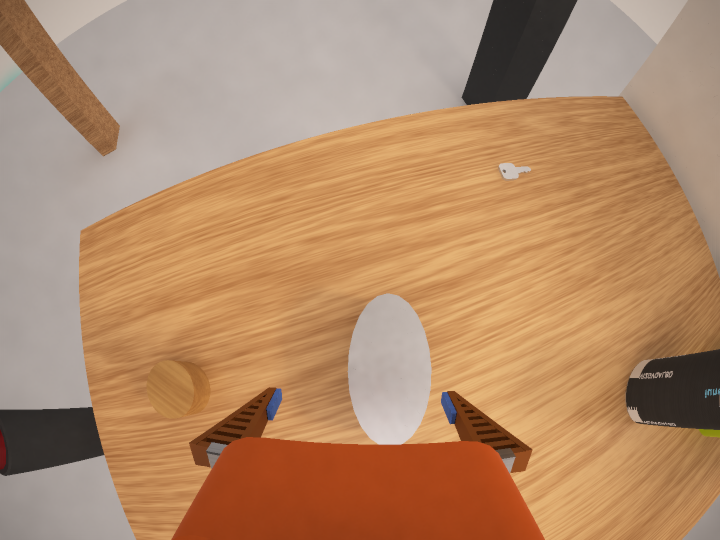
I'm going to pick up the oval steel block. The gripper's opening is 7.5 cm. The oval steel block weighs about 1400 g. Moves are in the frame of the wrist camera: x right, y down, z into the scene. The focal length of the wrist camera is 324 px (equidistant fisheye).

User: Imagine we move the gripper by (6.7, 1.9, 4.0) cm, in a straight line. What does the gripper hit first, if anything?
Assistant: Nothing

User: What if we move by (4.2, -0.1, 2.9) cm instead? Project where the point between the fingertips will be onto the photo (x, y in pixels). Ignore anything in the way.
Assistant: (436, 374)

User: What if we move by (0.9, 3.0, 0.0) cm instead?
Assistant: (380, 450)
